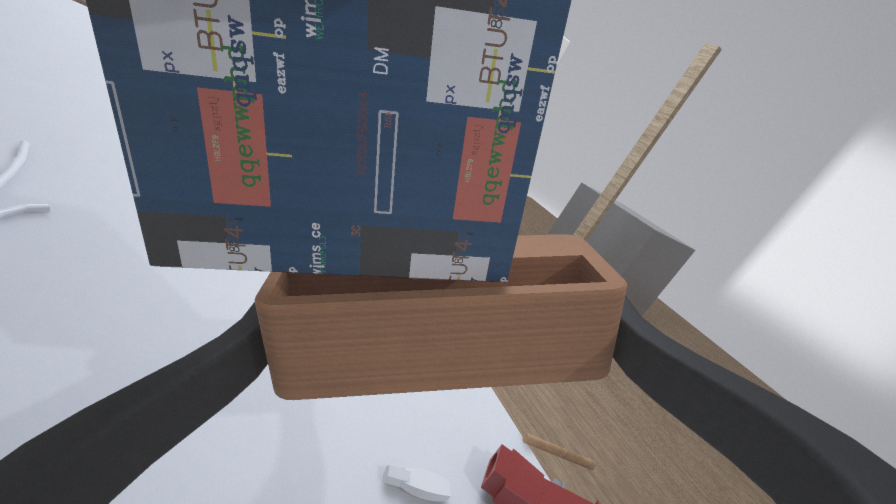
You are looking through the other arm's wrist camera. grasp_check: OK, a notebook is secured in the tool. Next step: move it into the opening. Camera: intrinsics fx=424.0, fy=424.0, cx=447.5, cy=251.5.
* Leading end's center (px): [343, 260]
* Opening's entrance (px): [441, 274]
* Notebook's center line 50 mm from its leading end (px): [345, 56]
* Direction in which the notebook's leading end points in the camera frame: [-0.13, 0.87, 0.47]
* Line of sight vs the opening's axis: 63°
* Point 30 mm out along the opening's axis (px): [440, 167]
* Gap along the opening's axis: 0.55 cm
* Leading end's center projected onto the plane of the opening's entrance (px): [345, 279]

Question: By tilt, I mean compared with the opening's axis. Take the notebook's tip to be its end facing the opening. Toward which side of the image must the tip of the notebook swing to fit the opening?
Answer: Right

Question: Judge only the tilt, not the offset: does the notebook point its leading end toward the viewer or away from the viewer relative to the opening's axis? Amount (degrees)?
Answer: Away, 5°

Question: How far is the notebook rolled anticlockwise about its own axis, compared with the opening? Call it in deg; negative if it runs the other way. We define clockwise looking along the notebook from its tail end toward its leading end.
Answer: 1

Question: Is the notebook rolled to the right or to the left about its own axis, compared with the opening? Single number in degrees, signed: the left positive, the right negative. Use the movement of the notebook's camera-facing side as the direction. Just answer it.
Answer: -1

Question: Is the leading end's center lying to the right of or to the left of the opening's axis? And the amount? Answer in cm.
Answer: Left, 2.62 cm

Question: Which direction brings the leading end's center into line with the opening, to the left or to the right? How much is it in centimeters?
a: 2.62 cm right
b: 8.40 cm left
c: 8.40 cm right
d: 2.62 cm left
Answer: a
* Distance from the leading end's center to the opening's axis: 2.62 cm
